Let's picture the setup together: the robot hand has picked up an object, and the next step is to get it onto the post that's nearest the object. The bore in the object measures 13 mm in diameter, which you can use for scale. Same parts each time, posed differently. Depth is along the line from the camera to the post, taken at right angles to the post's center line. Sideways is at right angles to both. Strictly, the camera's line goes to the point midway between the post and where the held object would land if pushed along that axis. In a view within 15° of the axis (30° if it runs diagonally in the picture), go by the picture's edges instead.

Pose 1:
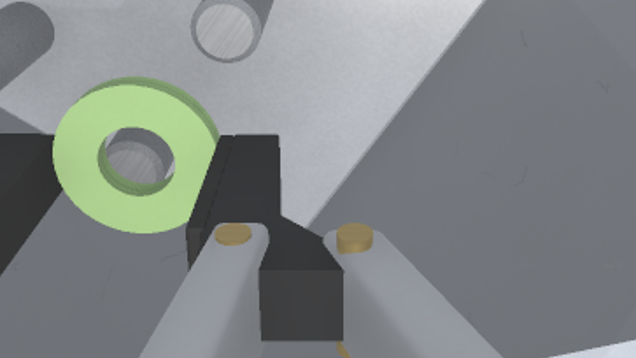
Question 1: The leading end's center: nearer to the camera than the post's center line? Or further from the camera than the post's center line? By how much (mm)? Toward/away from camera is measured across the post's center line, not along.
5.4 mm nearer

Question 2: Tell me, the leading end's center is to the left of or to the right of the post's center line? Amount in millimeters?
0.0 mm

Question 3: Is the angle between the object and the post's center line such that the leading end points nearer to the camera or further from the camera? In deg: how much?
0 degrees

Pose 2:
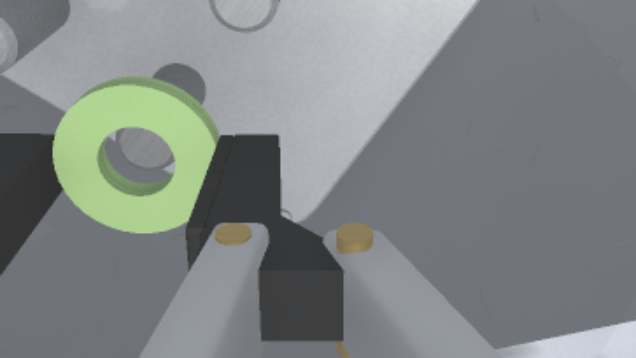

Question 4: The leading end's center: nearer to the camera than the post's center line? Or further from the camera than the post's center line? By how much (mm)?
0.0 mm

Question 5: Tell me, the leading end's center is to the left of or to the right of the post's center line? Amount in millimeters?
0.0 mm

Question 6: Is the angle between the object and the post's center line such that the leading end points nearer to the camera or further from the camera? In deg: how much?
0 degrees

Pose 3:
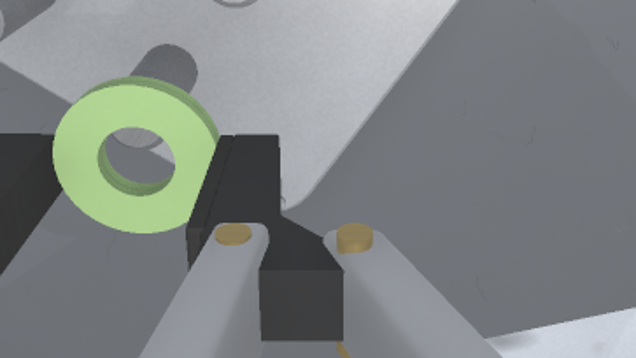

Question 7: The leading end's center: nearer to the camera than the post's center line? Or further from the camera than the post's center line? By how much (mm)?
3.0 mm further

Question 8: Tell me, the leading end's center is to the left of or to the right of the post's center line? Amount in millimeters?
3.5 mm right

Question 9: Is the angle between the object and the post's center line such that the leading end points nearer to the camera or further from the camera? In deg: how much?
0 degrees

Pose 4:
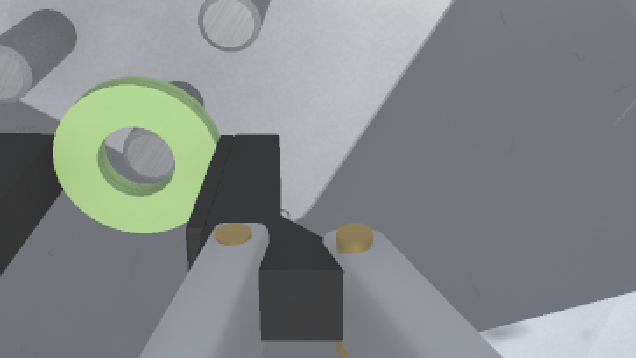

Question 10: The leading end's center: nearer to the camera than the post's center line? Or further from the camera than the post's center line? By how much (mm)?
9.0 mm nearer

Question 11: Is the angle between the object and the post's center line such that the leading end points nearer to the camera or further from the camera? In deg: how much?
0 degrees

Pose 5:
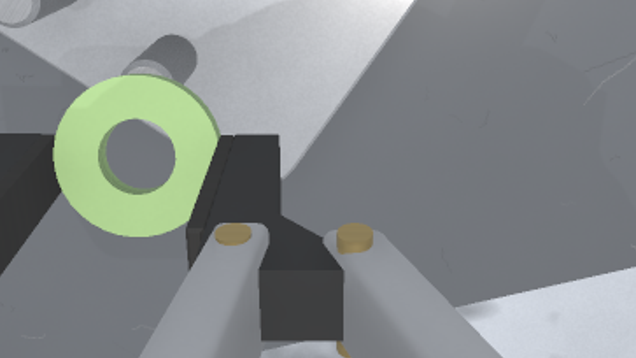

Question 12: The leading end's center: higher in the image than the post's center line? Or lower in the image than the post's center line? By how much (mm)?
3.6 mm lower

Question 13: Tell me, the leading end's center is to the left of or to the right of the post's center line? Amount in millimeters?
6.6 mm right

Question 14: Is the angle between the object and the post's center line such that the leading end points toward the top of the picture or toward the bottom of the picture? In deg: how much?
11 degrees down
